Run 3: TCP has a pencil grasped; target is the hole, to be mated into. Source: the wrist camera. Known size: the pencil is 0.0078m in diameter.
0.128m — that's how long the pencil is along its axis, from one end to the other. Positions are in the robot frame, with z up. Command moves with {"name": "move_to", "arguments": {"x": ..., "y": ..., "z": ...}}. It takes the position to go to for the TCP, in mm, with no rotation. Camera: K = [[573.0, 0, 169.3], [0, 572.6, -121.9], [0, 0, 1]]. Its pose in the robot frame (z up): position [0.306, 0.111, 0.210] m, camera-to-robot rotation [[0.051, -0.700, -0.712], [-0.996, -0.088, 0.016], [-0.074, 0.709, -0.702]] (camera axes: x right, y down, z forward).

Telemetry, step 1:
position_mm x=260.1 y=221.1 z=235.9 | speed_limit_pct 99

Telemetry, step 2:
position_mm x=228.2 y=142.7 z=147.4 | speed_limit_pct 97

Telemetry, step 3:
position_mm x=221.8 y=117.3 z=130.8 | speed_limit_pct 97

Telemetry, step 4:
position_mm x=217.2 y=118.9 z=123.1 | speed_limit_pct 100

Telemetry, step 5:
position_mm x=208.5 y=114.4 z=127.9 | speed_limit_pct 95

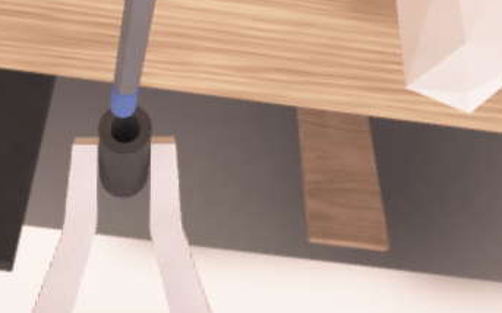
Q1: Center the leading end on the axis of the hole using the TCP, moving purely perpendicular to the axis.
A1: {"name": "move_to", "arguments": {"x": 208.3, "y": 113.6, "z": 126.4}}

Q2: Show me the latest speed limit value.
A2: 95%

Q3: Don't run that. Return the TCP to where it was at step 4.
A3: {"name": "move_to", "arguments": {"x": 217.2, "y": 118.9, "z": 123.1}}
